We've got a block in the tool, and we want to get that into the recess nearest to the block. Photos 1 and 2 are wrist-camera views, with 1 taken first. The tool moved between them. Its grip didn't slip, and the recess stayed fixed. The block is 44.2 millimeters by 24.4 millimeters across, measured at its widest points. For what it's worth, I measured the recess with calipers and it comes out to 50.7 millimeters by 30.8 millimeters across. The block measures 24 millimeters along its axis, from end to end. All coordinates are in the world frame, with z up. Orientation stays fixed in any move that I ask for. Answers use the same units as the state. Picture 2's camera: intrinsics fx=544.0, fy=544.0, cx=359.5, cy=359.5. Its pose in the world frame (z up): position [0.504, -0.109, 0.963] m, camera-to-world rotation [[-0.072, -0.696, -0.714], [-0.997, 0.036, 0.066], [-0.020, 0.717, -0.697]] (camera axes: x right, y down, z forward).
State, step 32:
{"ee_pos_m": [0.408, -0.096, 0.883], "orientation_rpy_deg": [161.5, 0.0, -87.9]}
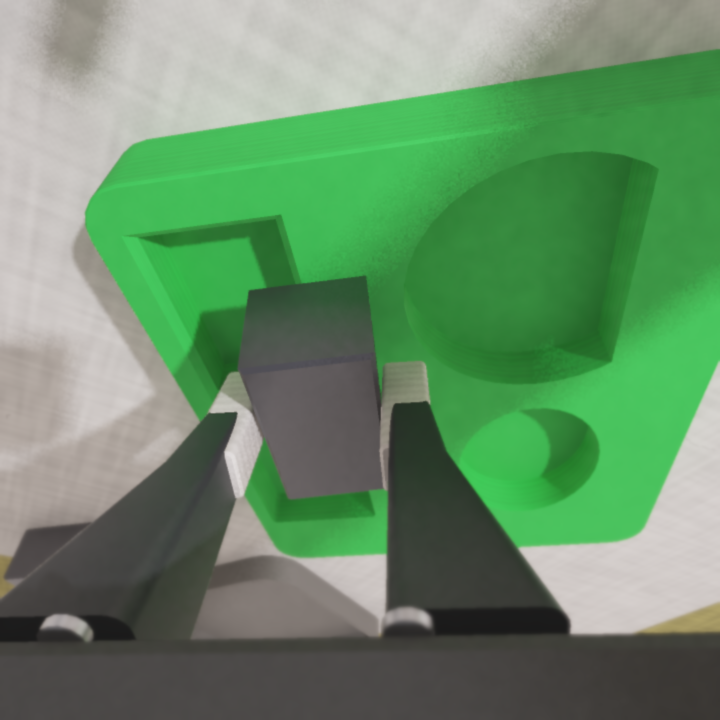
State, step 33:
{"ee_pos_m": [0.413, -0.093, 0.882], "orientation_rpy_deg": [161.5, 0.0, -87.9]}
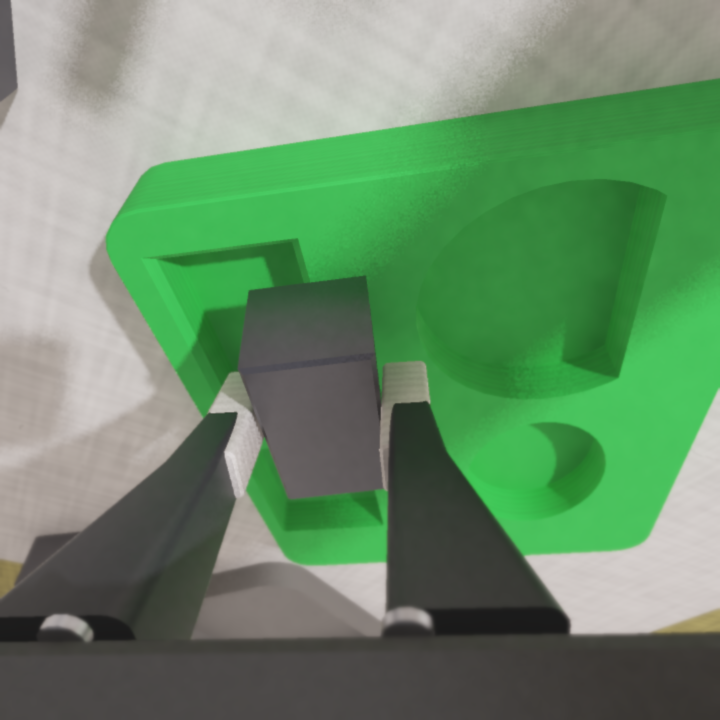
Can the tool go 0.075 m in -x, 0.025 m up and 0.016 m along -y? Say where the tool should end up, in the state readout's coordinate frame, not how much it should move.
[0.338, -0.109, 0.907]
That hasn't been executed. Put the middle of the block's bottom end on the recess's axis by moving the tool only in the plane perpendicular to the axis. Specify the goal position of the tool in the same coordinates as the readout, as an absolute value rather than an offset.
[0.412, -0.076, 0.882]
